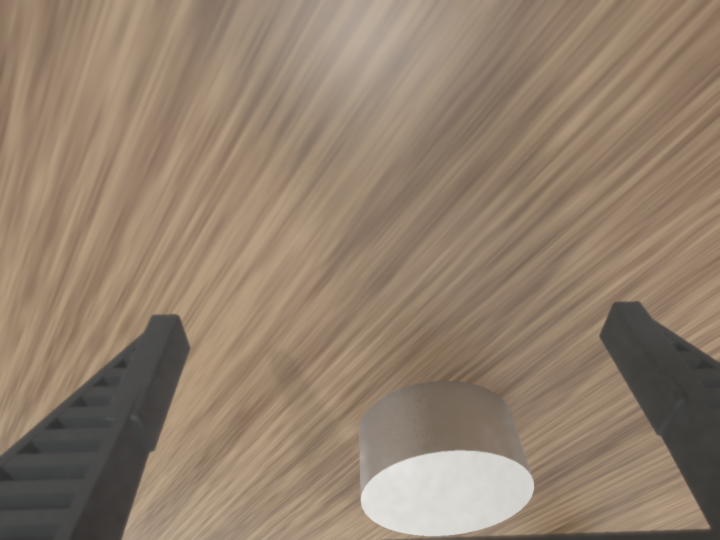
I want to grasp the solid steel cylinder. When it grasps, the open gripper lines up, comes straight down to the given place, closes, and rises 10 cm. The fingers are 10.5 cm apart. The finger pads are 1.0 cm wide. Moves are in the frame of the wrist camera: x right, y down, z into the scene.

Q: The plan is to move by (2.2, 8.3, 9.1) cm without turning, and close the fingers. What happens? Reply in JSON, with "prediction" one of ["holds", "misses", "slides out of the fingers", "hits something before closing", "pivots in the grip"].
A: {"prediction": "slides out of the fingers"}
